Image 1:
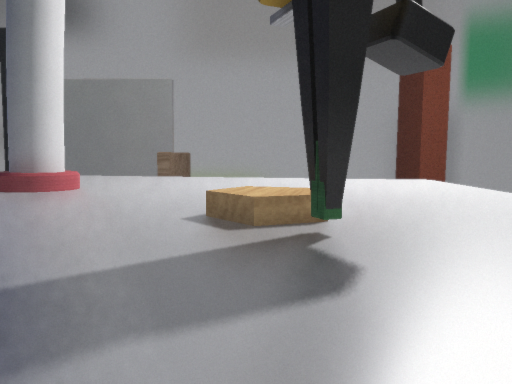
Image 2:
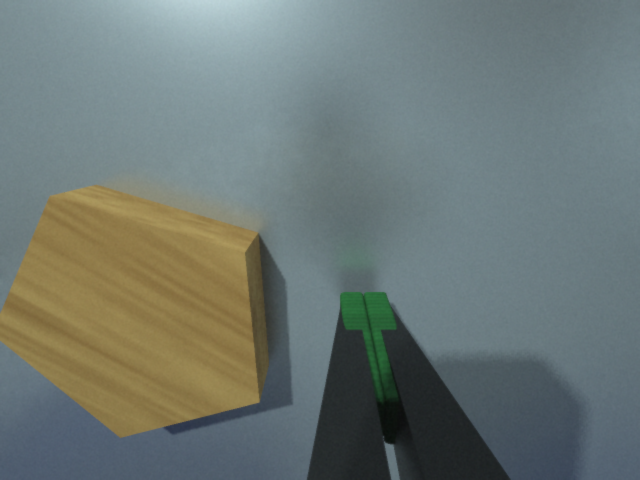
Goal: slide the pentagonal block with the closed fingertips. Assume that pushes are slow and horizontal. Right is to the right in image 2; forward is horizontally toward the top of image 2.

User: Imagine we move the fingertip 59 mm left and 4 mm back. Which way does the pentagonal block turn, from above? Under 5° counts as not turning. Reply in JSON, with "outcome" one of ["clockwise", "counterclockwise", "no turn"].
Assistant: {"outcome": "no turn"}
